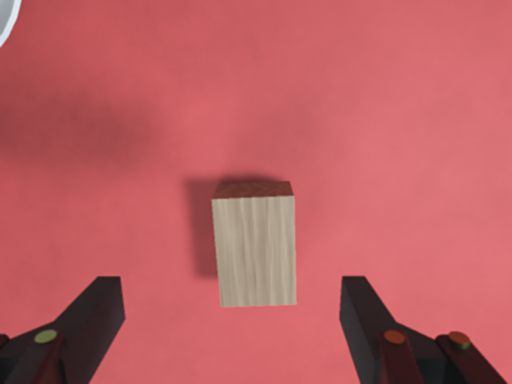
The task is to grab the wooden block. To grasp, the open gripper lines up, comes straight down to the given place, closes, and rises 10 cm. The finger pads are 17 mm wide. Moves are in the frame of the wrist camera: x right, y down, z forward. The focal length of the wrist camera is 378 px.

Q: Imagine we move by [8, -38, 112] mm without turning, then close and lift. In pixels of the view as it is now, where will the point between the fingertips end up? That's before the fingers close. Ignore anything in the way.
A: [255, 187]

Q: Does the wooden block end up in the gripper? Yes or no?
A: Yes

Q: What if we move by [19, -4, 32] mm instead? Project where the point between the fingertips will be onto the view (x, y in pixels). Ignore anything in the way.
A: [280, 267]

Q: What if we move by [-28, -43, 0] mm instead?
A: [146, 168]
